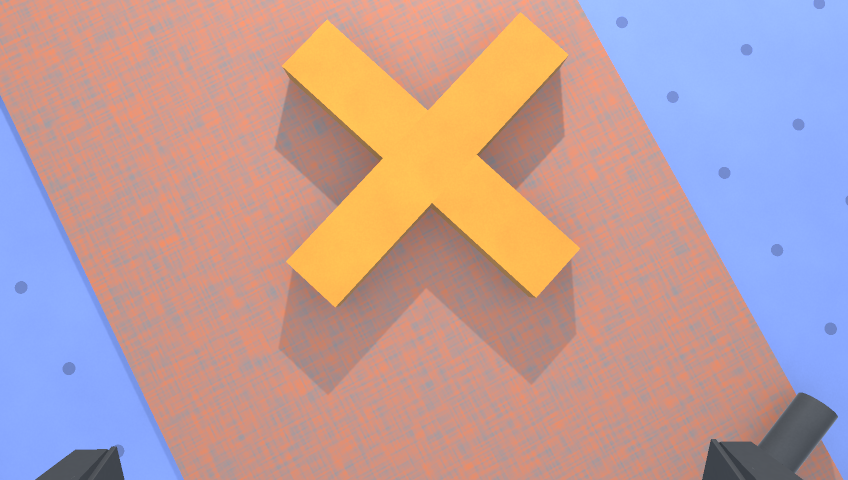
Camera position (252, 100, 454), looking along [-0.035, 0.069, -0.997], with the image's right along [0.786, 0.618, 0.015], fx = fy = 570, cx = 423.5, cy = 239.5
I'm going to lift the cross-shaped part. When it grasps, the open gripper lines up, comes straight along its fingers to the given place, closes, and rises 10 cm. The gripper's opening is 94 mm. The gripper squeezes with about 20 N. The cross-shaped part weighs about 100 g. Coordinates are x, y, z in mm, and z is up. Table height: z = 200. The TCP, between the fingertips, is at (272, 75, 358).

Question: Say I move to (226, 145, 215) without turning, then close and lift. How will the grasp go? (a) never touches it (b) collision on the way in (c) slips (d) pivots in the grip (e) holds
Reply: c

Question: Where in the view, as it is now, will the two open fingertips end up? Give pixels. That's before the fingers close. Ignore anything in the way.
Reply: (322, 163) and (543, 163)

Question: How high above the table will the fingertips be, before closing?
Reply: 15 mm

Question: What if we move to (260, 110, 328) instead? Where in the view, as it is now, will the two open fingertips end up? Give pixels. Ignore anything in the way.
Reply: (257, 275) and (680, 272)
